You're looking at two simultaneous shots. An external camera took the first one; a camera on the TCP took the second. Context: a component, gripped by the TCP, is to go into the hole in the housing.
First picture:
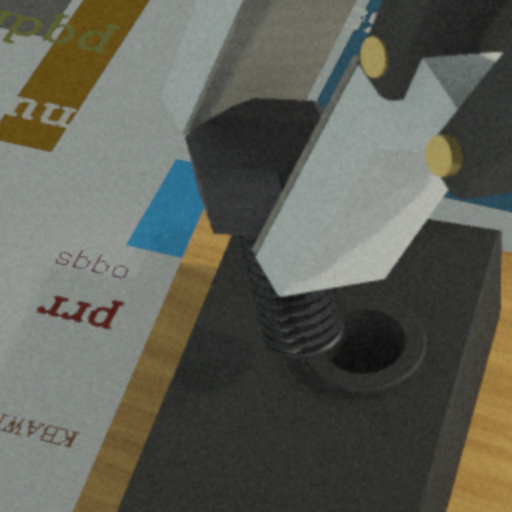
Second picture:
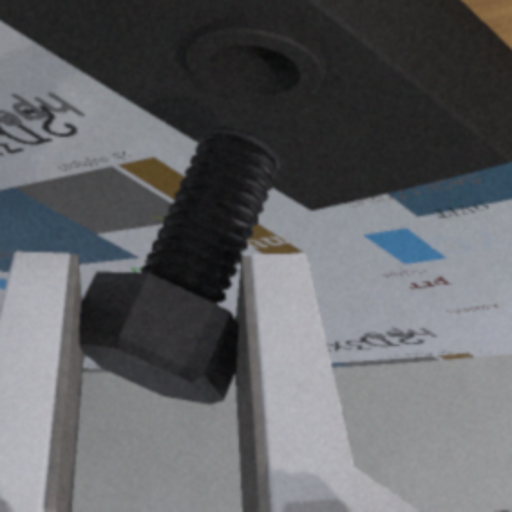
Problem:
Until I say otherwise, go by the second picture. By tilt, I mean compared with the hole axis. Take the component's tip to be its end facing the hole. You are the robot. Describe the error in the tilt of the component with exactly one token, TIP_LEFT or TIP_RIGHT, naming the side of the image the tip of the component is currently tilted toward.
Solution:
TIP_RIGHT
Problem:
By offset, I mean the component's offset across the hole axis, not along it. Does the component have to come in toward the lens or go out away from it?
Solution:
in
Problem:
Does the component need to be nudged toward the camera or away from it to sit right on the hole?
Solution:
Toward it
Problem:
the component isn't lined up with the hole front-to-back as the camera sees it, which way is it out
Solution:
back, away from the camera
